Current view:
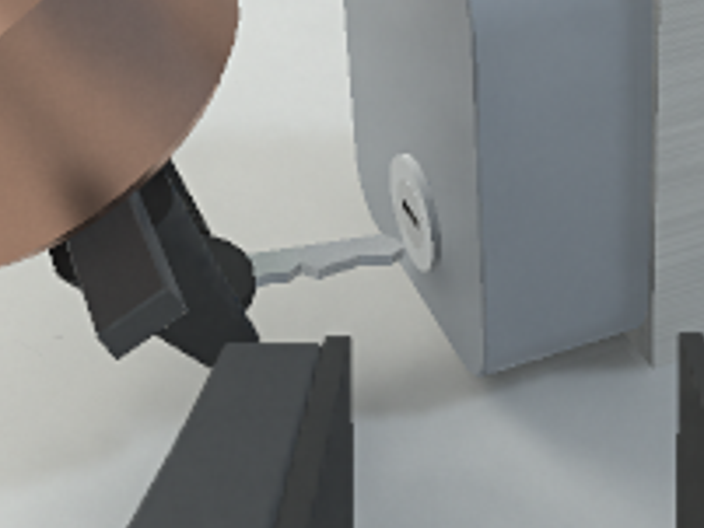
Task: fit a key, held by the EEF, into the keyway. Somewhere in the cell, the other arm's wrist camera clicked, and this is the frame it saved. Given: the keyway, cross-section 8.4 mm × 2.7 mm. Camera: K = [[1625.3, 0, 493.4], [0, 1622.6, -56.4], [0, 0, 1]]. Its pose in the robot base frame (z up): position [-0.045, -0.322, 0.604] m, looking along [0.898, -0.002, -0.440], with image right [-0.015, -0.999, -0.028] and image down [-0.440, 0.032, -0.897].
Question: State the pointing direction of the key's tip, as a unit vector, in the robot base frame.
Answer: [0.34, -0.93, -0.11]
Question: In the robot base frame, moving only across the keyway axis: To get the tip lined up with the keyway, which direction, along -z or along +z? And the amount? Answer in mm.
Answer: 4.3 mm +z
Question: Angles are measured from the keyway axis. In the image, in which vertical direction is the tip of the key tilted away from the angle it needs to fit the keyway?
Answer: Down
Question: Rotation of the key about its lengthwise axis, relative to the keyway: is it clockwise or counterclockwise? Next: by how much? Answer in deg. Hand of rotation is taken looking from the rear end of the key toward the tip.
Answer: Can't tell exactly from this view: somewhere between 19.0° clockwise and 20.0° counterclockwise. A closer look or another angle would help.
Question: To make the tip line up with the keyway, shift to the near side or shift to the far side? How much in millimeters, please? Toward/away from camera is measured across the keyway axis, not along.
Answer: Unclear from this view: somewhere between 6.0 mm to the near side and 6.0 mm to the far side. A closer look or another angle would help.
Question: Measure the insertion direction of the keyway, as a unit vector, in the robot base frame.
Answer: [0.38, -0.92, 0.00]
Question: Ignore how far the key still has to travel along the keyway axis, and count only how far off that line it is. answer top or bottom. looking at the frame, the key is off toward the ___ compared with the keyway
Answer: bottom
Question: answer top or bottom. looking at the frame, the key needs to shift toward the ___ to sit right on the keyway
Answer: top
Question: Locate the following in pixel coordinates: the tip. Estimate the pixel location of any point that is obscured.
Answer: (402, 248)
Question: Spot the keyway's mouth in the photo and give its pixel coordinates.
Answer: (410, 213)
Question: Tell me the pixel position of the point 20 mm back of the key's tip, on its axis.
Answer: (301, 264)
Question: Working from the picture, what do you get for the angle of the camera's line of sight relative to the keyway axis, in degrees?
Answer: 74.9
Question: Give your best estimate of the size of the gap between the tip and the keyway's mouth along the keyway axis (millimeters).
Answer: 3.6
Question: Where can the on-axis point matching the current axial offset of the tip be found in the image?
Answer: (393, 218)
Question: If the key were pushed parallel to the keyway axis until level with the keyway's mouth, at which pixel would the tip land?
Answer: (419, 243)
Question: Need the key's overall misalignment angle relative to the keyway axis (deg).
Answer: 6.8
